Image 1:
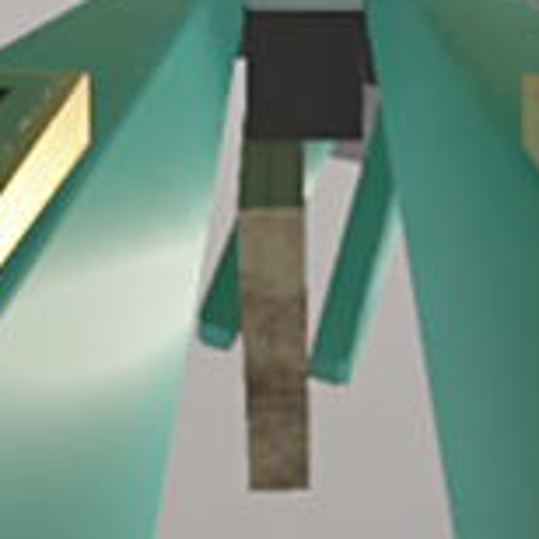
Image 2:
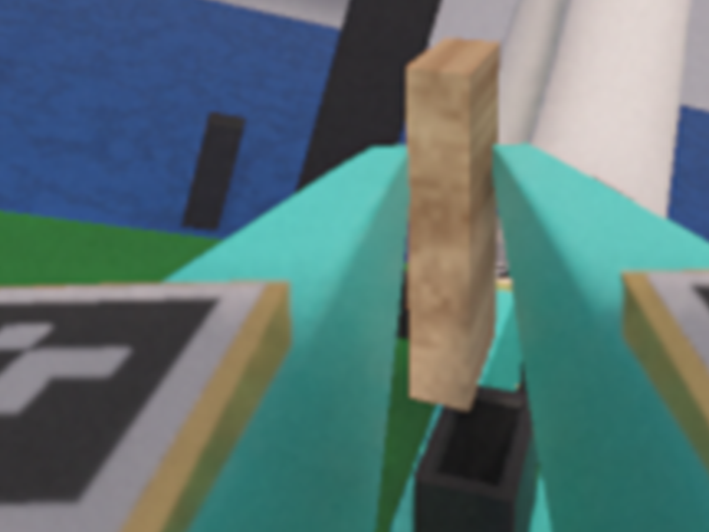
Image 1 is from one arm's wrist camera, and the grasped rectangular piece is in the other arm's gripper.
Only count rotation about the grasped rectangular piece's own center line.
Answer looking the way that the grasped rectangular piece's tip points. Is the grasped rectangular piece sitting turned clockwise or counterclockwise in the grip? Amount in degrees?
clockwise, 17.3°
